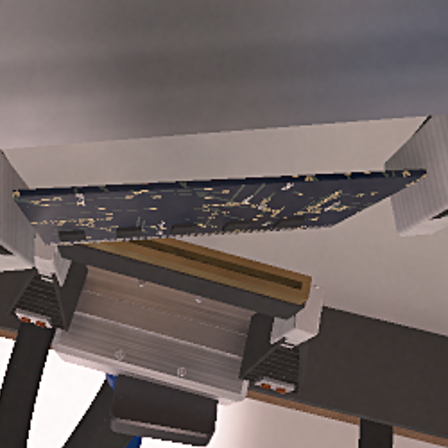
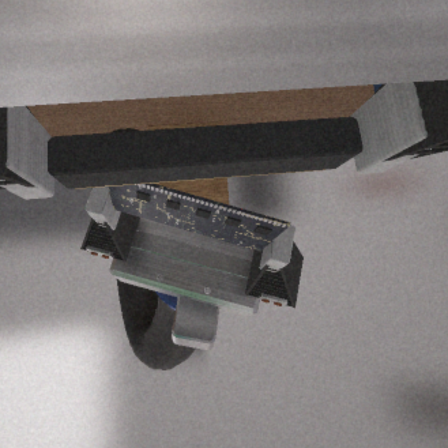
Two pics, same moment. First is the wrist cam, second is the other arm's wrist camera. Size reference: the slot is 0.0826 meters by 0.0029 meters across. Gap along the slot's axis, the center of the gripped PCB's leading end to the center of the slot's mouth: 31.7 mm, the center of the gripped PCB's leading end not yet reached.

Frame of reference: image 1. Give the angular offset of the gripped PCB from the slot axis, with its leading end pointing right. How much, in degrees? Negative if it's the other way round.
-4
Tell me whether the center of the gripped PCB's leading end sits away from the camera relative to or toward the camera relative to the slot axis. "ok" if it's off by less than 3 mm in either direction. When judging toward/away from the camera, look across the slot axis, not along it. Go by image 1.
Toward
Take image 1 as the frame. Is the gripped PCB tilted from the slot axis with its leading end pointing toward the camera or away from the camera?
Away
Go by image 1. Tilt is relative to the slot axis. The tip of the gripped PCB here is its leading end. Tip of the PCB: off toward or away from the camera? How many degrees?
Away, 9°
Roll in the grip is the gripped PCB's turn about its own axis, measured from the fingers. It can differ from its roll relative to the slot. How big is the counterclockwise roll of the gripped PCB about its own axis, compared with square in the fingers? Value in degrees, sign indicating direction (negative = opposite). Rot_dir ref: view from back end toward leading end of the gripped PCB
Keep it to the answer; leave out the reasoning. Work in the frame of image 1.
0
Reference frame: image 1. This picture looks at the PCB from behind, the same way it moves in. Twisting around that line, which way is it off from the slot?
Counterclockwise.
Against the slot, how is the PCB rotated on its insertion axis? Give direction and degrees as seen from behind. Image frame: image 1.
Anticlockwise 21°
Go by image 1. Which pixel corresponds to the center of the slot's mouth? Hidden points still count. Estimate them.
x=185, y=253
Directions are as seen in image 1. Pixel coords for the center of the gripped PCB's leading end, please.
x=193, y=233
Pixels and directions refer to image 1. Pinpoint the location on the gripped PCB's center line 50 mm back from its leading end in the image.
x=230, y=183
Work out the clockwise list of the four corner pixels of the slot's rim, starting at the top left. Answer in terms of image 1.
x=71, y=218, x=300, y=281, x=299, y=289, x=69, y=225
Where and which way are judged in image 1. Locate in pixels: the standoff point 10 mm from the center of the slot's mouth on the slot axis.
x=188, y=244
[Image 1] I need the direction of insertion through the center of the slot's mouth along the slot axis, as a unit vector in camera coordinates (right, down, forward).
[-0.10, 0.35, 0.93]
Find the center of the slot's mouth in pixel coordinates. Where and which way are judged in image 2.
x=201, y=167
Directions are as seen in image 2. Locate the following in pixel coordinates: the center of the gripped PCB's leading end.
x=197, y=197
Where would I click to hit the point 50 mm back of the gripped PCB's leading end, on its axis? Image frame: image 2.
x=186, y=228
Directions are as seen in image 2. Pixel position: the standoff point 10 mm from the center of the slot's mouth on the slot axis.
x=199, y=174
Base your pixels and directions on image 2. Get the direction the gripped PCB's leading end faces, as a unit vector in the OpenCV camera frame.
[0.09, -0.40, -0.91]
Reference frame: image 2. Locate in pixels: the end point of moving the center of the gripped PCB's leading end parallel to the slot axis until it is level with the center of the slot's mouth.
x=203, y=180
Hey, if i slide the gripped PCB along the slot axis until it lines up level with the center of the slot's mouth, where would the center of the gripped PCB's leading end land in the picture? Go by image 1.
x=181, y=266
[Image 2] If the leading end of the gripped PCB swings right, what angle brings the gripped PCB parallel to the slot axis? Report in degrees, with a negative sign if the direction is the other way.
-3
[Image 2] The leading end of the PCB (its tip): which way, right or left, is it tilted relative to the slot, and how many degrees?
Right, 3°
